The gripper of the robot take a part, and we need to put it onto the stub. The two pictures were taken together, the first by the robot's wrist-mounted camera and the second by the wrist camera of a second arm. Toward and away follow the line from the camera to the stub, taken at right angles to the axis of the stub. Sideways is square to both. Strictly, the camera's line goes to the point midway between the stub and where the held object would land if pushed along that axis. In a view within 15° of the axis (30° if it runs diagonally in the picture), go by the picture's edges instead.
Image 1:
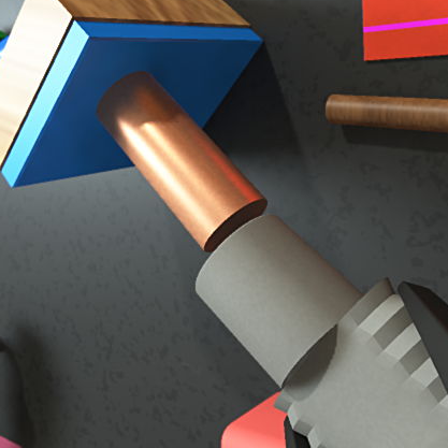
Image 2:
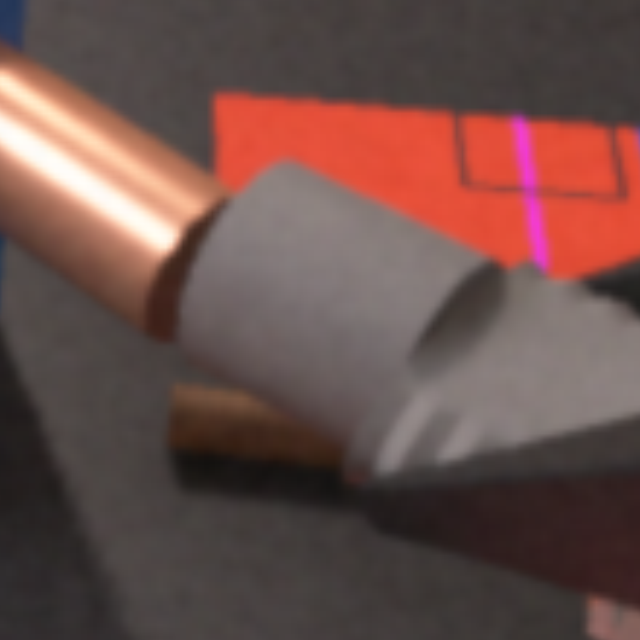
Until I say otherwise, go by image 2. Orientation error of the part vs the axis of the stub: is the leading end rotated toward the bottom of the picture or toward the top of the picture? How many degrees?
down, 6 degrees

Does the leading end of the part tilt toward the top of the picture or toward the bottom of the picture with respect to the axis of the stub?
down

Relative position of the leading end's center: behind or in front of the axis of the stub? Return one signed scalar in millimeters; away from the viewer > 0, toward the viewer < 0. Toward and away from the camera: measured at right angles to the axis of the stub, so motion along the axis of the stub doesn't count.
-4

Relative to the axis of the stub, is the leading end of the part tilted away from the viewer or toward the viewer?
toward

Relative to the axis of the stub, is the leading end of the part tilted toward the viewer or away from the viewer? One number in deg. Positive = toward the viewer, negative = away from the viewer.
+4
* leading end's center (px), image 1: [237, 255]
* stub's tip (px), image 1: [235, 226]
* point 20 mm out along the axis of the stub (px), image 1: [305, 307]
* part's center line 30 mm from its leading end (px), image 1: [363, 382]
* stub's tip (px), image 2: [201, 270]
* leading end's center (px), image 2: [243, 264]
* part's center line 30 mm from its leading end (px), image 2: [515, 403]
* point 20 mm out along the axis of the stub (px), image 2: [358, 375]
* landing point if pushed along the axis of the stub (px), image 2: [200, 236]
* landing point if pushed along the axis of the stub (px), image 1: [219, 233]

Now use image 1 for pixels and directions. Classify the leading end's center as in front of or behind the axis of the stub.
in front
